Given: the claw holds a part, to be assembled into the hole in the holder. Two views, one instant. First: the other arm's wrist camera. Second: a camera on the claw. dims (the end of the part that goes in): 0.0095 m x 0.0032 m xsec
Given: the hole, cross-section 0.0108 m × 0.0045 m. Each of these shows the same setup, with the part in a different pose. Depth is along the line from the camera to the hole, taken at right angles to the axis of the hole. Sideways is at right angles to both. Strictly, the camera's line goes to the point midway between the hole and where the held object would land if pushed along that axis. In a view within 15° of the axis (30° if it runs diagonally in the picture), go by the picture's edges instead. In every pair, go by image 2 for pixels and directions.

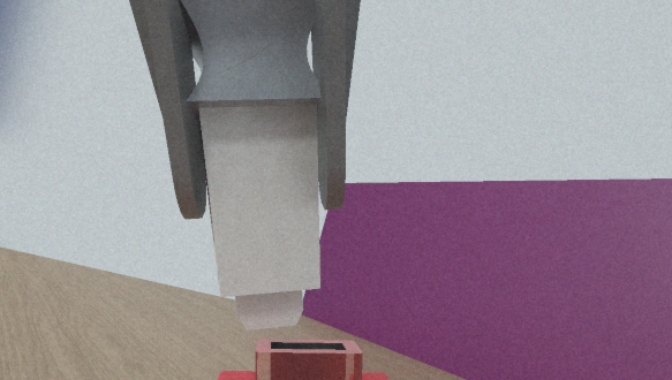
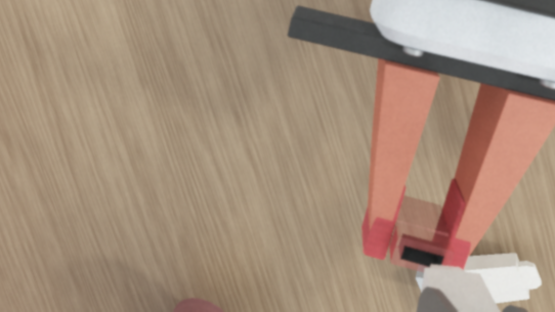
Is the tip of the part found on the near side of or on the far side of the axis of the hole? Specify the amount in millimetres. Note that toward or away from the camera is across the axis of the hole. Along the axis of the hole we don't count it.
2.2 mm to the far side
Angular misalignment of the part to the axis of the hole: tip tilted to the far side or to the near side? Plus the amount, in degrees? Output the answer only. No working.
2 degrees to the near side

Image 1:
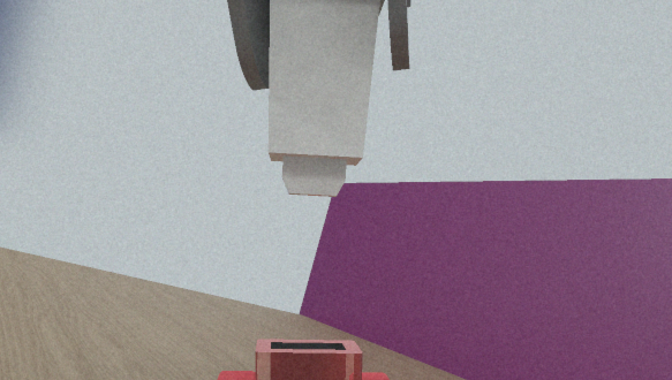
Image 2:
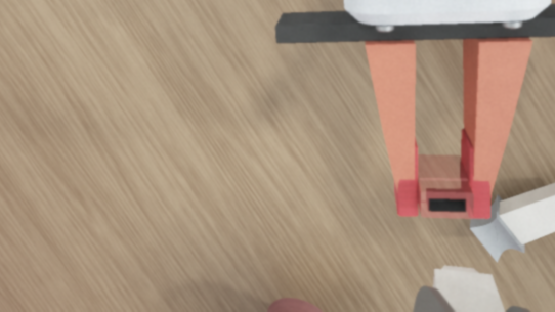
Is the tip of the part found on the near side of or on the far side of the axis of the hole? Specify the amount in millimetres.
4.7 mm to the far side

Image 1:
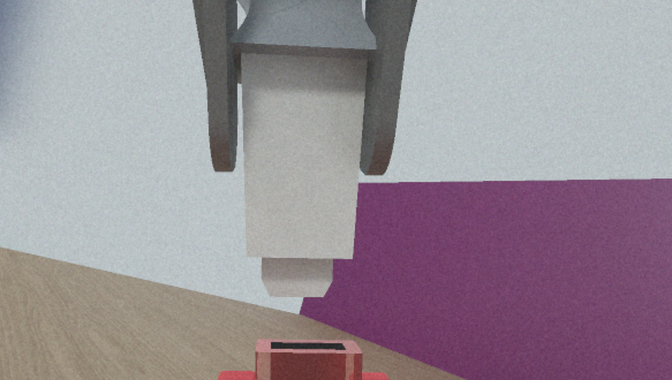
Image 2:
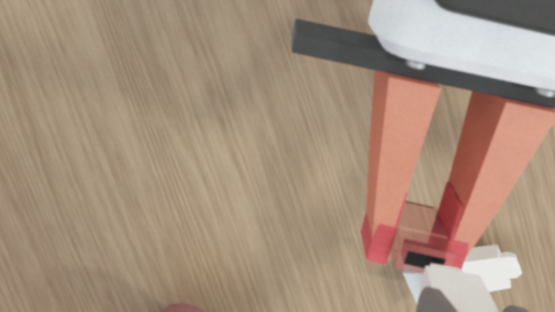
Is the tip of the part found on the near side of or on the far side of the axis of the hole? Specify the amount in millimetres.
2.6 mm to the near side
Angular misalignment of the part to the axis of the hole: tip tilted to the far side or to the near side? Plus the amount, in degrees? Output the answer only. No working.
0 degrees

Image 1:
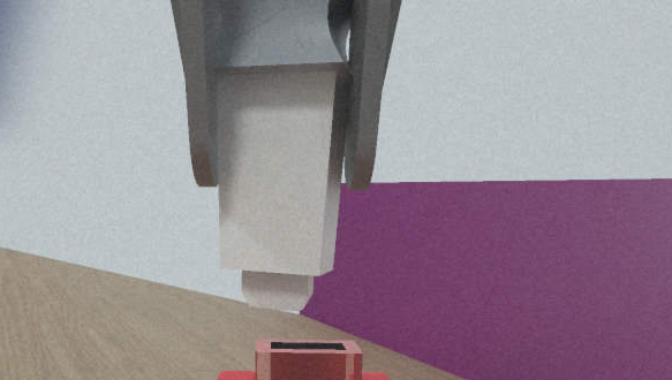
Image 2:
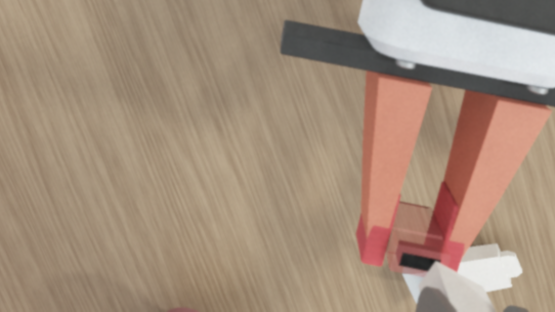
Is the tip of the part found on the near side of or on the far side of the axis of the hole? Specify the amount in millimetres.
0.3 mm to the near side
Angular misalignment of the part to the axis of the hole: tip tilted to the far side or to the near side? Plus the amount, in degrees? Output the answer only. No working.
3 degrees to the far side
